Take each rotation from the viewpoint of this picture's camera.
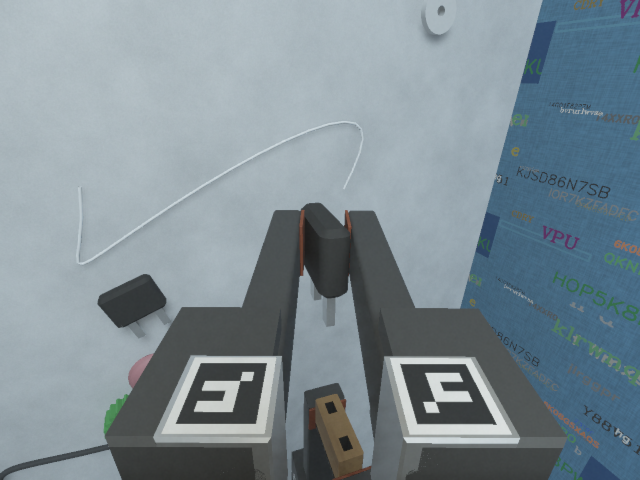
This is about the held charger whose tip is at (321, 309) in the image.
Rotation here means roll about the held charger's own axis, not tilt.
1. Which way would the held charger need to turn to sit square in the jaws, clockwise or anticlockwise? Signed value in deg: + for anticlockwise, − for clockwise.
-16
